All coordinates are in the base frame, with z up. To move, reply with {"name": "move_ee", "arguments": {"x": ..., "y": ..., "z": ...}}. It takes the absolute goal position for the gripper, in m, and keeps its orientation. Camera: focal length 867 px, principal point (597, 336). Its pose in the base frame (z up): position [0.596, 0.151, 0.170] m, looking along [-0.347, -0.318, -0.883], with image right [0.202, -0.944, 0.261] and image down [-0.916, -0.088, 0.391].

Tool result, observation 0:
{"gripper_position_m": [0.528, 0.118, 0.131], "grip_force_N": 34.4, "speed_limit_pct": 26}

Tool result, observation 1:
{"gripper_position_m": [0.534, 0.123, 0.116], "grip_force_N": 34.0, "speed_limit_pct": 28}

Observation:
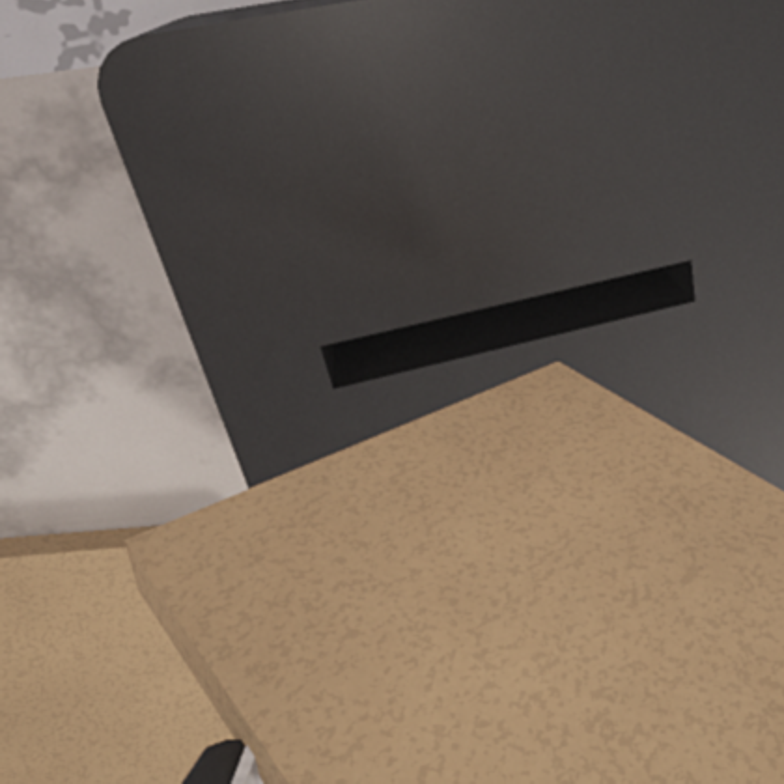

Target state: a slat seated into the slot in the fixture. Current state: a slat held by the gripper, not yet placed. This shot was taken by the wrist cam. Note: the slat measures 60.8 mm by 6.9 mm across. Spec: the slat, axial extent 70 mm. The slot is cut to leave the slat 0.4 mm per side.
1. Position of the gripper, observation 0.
[0.528, 0.118, 0.131]
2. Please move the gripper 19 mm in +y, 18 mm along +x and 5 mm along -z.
{"name": "move_ee", "arguments": {"x": 0.552, "y": 0.142, "z": 0.111}}
